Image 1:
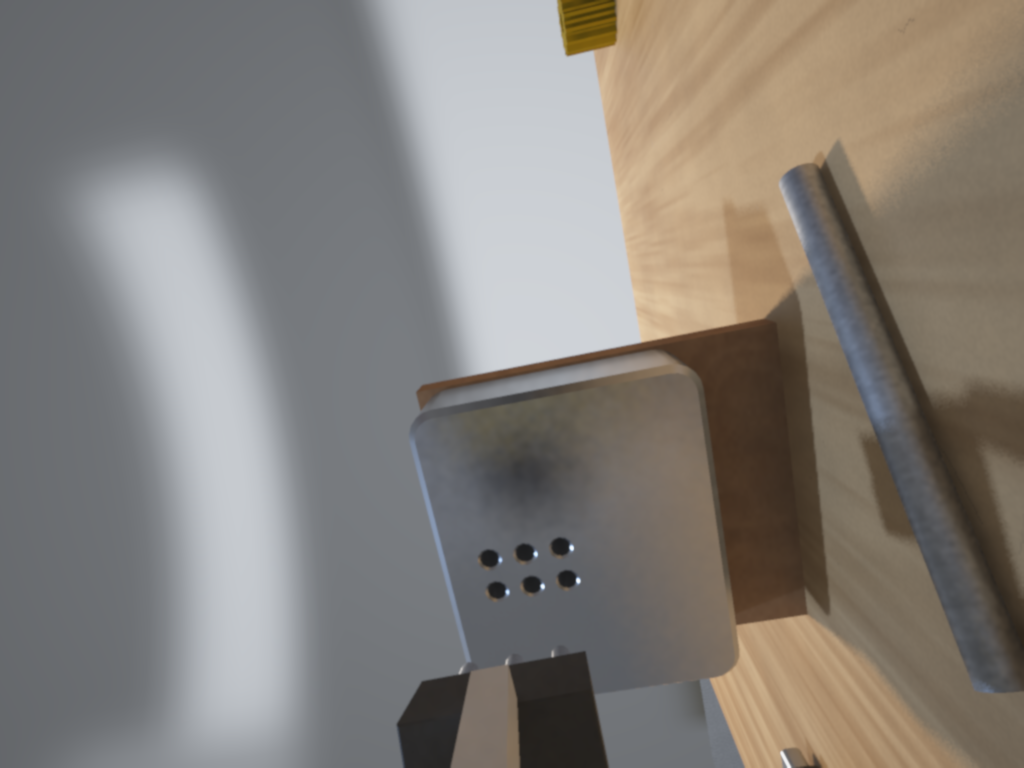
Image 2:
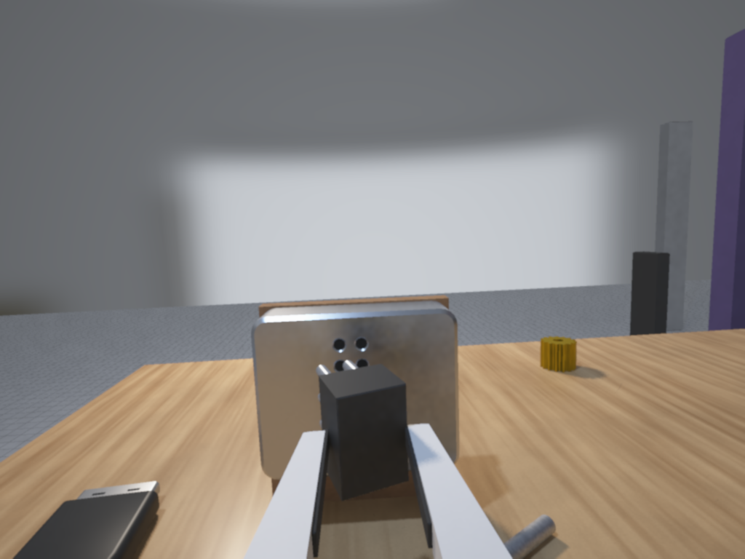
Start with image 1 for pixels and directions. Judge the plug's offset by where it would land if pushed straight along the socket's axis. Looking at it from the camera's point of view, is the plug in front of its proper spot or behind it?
behind

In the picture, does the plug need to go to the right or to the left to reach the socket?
It needs to go to the right.

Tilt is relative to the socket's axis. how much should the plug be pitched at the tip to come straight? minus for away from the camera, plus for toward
+20°

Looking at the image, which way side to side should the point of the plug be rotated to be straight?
Left
